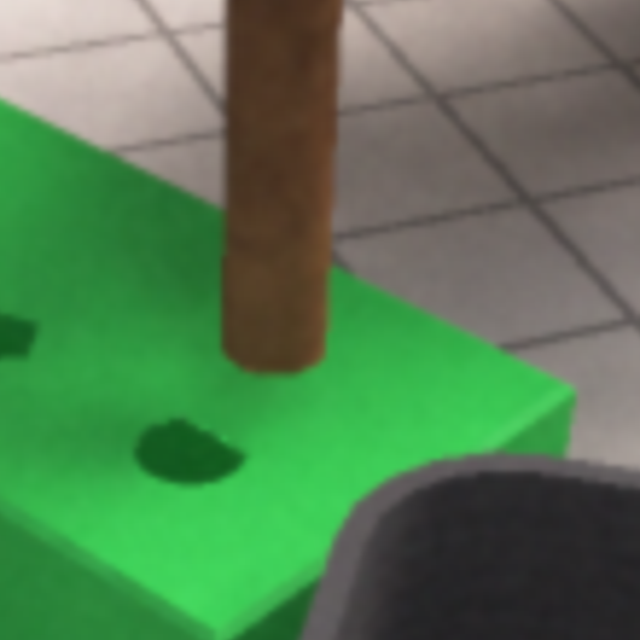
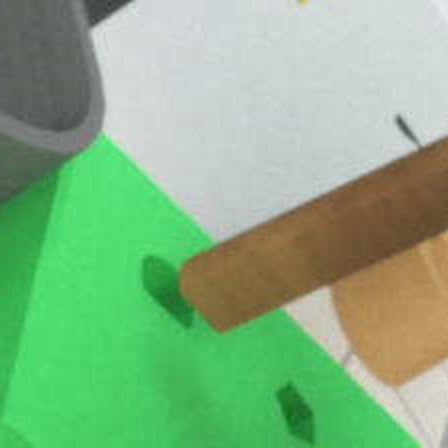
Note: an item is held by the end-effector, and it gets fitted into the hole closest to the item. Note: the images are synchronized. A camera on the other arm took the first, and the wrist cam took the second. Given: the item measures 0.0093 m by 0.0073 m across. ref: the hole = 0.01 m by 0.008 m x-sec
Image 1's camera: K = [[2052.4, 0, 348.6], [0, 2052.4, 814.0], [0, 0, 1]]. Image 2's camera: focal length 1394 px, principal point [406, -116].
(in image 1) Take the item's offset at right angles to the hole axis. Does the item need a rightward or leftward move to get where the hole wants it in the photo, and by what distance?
Leftward, 7.4 mm
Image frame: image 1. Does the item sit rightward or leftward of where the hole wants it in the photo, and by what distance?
Rightward, 7.4 mm
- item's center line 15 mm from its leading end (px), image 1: [278, 193]
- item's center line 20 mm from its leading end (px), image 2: [348, 228]
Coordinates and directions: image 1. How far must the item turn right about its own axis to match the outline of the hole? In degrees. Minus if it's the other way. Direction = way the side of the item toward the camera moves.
0
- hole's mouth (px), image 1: [190, 449]
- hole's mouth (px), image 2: [168, 292]
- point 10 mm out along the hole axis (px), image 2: [234, 251]
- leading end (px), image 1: [273, 354]
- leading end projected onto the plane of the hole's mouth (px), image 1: [272, 421]
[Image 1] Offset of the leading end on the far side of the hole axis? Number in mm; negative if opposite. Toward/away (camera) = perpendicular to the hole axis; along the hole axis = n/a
4.3
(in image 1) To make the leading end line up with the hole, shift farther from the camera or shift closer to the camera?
closer
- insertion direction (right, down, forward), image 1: [-0.04, 0.68, 0.73]
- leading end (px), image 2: [198, 298]
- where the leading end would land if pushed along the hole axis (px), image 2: [148, 329]
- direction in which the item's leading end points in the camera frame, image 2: [-0.86, 0.45, 0.25]
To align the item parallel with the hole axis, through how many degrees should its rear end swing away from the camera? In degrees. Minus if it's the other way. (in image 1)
-6
